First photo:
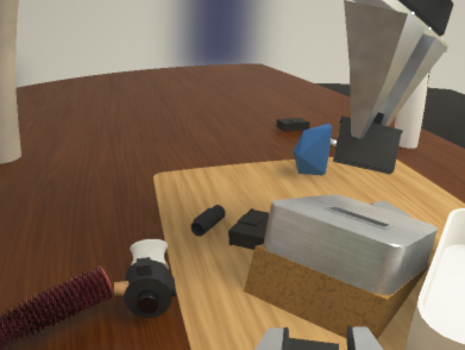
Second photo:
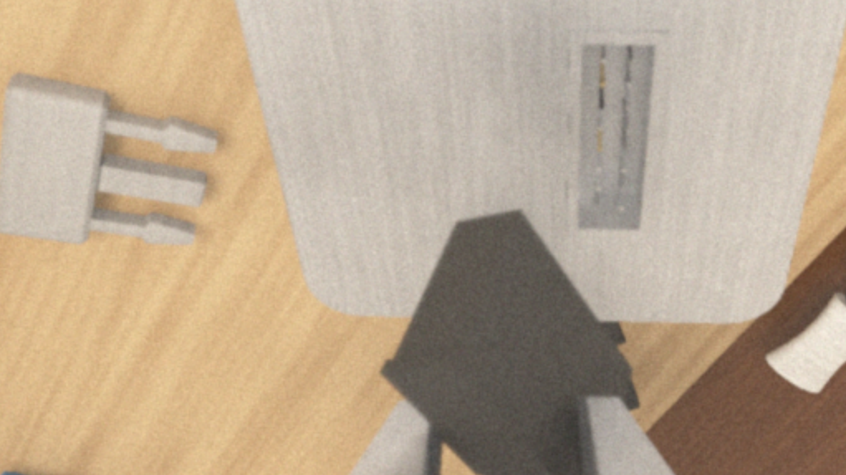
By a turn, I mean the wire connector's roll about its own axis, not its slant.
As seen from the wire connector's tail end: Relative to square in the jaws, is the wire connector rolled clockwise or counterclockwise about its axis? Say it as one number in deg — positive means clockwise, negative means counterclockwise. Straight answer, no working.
-31
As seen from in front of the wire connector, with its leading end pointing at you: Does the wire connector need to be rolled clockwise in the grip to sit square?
no
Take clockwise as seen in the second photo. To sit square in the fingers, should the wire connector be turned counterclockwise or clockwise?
clockwise
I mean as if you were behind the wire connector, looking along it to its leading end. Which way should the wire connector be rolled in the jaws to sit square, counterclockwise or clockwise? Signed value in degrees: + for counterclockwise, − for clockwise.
-31
